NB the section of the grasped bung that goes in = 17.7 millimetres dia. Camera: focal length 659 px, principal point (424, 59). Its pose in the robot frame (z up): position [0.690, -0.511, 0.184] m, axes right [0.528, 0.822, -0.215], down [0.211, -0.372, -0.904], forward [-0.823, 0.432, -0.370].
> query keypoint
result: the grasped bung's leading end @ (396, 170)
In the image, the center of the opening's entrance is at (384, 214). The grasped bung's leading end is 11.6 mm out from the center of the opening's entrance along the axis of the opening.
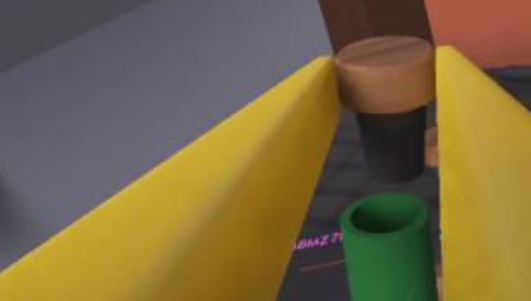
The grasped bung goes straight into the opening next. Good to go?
No. Move the grasped bung 4.4 mm left and 1.3 mm towards the camera. Then push it straight in.
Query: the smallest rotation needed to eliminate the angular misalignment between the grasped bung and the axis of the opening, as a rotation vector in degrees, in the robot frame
[0, -2, 0]
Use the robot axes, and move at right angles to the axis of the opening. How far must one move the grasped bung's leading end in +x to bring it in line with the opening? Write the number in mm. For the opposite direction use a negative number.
-0.8
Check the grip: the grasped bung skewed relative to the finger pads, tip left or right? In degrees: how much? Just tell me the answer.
1.1° left
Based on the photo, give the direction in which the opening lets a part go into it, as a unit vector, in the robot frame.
[0.00, -0.15, -0.99]
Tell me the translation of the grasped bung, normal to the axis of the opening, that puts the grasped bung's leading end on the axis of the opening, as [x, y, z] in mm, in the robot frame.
[-0.8, -4.5, 0.7]
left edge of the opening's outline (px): (350, 218)
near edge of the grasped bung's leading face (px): (398, 184)
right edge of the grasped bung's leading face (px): (424, 166)
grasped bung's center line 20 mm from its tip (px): (389, 99)
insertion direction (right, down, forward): [0.09, 0.95, 0.30]
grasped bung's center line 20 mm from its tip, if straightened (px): (388, 98)
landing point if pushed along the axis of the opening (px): (401, 209)
